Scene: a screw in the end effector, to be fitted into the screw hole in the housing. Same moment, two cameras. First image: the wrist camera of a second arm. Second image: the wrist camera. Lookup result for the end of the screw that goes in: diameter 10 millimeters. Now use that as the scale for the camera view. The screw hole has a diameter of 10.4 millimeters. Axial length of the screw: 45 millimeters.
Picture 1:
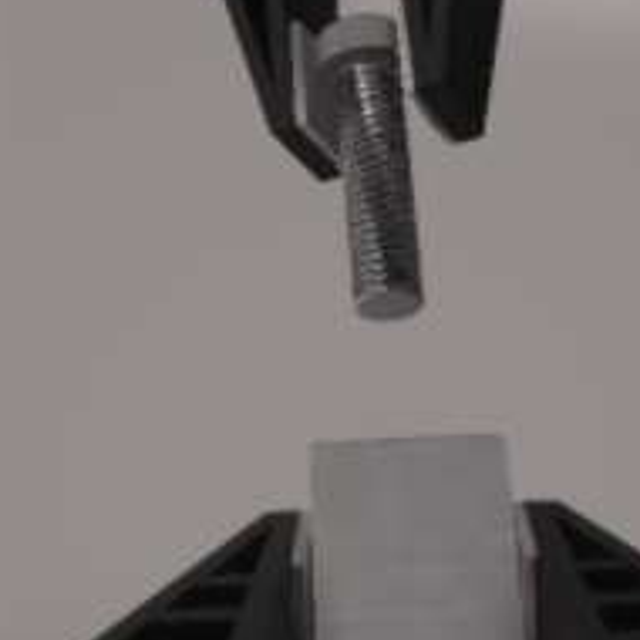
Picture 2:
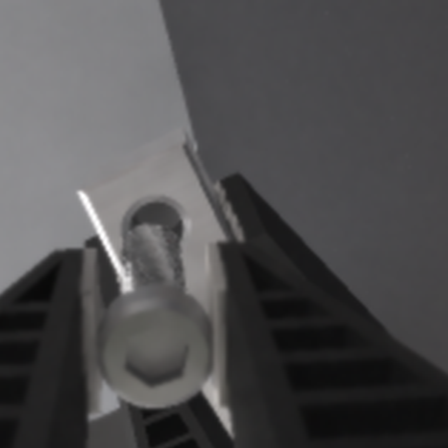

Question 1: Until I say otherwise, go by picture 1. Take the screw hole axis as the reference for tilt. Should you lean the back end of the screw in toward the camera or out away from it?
away

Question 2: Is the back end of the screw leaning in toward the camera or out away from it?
toward

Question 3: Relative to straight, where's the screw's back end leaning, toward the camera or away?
It's leaning toward the camera.

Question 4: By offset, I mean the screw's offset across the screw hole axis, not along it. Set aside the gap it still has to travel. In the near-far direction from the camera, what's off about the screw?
It's too far from the camera.

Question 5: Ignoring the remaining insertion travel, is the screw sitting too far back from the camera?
Yes.
